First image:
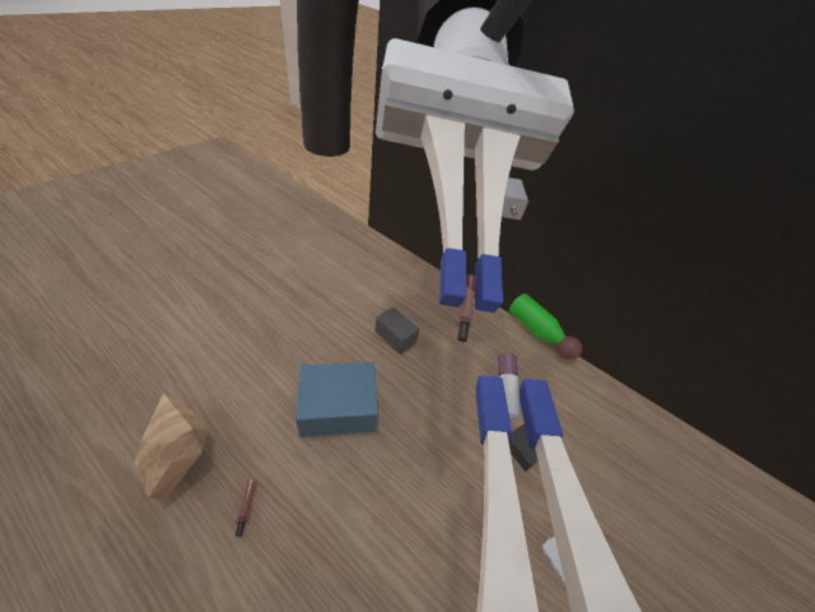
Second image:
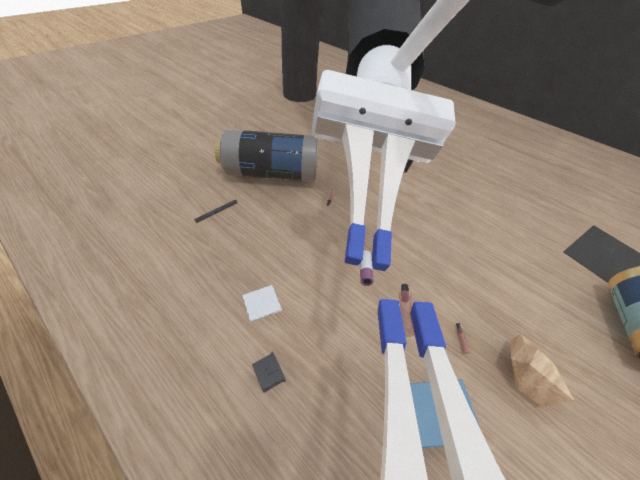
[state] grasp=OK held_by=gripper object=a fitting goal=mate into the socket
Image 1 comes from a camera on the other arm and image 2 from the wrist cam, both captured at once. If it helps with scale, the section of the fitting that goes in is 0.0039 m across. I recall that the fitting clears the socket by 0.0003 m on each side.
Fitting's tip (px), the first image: (462, 340)
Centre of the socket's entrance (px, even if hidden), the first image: (507, 356)
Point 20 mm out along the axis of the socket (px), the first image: (504, 311)
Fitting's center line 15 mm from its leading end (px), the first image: (466, 307)
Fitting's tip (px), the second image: (404, 286)
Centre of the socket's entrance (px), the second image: (367, 281)
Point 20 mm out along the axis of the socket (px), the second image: (369, 310)
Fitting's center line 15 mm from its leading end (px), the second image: (405, 308)
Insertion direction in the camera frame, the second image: [0.08, -0.58, 0.81]
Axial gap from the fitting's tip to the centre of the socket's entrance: 3 mm
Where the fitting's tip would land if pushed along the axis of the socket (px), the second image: (403, 281)
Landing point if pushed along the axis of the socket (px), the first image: (462, 348)

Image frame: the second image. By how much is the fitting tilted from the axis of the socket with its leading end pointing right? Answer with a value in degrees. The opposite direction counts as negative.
7.2

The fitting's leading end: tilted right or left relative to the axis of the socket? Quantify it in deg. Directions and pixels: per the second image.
7.2° right
